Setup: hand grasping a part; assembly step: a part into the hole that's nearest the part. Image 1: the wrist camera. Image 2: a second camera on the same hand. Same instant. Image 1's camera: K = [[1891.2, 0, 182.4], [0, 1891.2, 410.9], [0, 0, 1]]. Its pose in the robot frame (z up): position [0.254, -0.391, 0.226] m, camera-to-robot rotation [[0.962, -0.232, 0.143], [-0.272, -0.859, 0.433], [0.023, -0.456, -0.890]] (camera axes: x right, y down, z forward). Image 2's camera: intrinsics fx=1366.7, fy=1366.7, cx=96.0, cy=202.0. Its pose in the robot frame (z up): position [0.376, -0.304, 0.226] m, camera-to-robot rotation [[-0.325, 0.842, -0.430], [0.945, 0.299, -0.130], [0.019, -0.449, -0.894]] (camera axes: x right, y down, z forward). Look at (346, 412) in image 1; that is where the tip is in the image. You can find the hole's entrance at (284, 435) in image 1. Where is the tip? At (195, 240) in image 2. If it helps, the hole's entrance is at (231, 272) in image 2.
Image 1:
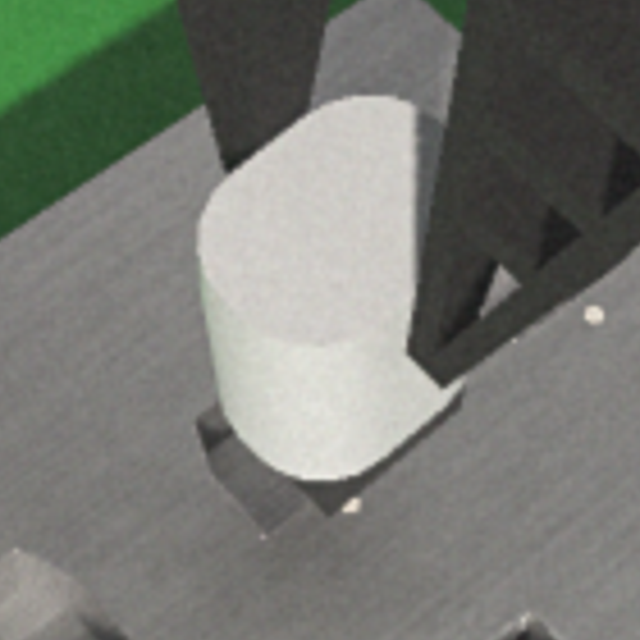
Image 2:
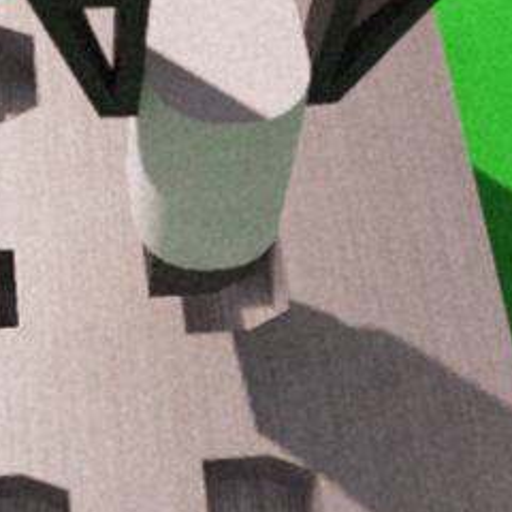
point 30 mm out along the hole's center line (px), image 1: (307, 291)
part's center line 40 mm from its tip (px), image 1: (342, 222)
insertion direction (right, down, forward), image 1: [-0.02, 0.46, 0.89]
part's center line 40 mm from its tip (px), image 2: (222, 44)
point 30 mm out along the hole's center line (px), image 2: (257, 175)
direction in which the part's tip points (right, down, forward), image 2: [-0.02, 0.57, 0.82]
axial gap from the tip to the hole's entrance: 14.1 mm
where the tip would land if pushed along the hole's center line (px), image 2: (186, 281)
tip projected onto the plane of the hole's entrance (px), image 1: (332, 473)
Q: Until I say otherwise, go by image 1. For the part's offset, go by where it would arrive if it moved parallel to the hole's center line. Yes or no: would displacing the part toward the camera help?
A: No
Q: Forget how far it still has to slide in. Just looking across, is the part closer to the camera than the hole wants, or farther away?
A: closer
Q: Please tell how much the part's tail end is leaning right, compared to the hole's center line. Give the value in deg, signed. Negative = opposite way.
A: -5
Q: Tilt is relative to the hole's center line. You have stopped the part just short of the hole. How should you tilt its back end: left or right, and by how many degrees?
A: Right, 5°
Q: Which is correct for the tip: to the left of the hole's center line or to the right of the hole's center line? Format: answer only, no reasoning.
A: right
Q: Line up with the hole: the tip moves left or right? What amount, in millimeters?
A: left, 5.8 mm
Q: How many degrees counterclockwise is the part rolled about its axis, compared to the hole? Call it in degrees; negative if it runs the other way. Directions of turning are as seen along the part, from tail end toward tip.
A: 0
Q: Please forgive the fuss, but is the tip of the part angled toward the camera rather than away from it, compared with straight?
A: No
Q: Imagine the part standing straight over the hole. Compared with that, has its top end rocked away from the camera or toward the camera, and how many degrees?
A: Toward the camera, 6 degrees.
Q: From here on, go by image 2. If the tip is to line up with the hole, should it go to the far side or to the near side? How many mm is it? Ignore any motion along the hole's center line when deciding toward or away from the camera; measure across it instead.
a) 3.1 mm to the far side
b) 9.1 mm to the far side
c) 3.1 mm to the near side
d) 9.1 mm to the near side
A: a
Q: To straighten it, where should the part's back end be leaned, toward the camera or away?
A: It should be leaned toward the camera.
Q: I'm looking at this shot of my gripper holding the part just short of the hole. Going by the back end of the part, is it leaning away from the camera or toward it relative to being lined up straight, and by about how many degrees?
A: Away from the camera, 8°
